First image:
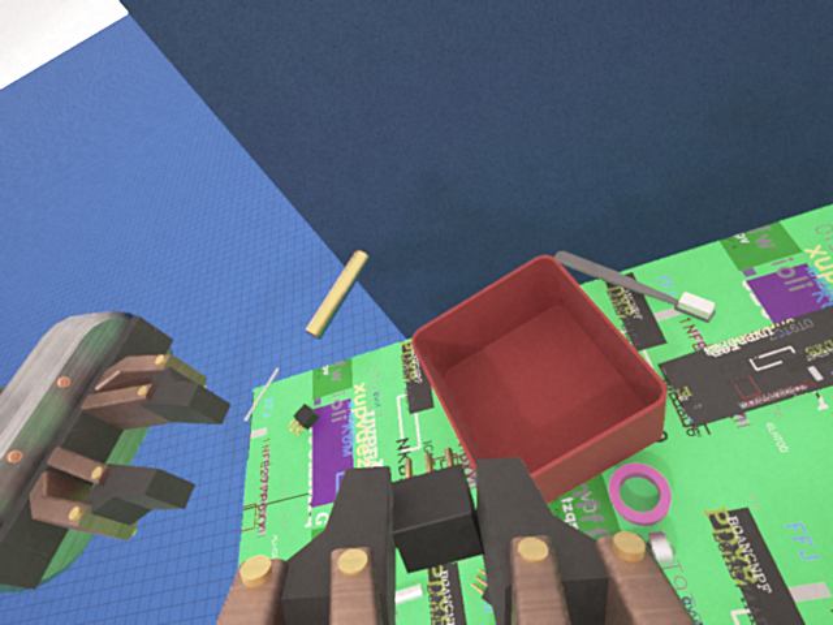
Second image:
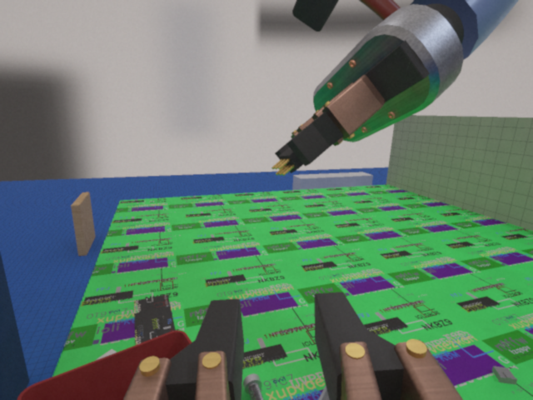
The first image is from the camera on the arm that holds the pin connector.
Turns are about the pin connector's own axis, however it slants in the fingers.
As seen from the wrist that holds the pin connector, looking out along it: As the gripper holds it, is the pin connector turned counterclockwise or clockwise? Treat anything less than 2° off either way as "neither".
Counterclockwise
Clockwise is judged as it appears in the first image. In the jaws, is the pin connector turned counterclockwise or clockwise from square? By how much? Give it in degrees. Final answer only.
Counterclockwise, 13°
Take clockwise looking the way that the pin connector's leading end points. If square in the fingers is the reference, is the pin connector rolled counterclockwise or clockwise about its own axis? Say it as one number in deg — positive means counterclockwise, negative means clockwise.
13
